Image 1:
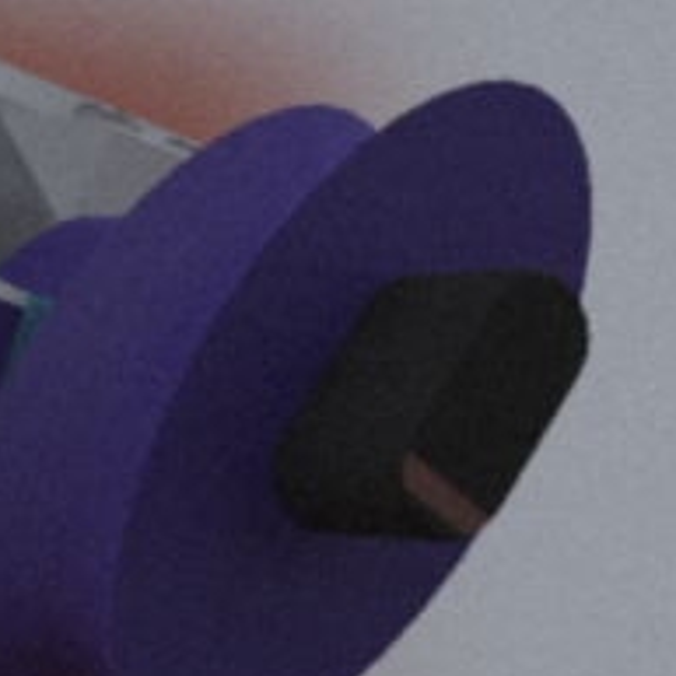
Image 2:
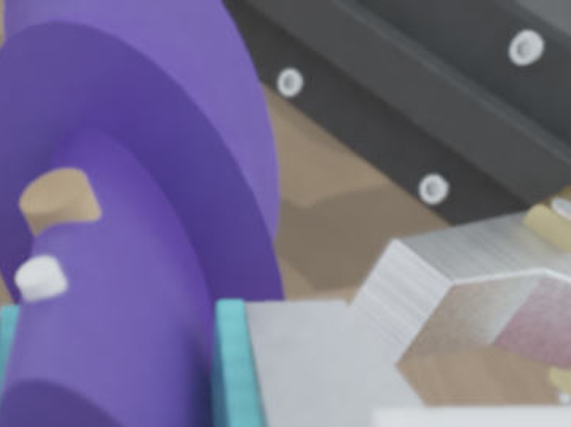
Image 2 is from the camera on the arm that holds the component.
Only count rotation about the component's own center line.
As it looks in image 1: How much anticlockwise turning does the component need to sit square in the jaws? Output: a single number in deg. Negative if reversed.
+19
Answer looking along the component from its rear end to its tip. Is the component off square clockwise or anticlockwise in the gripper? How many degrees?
19 deg anticlockwise
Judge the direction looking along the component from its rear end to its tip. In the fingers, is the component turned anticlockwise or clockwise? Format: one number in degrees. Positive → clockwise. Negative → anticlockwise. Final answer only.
-19
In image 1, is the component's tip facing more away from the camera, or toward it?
toward
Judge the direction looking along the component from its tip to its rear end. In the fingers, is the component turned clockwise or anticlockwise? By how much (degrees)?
19 deg clockwise
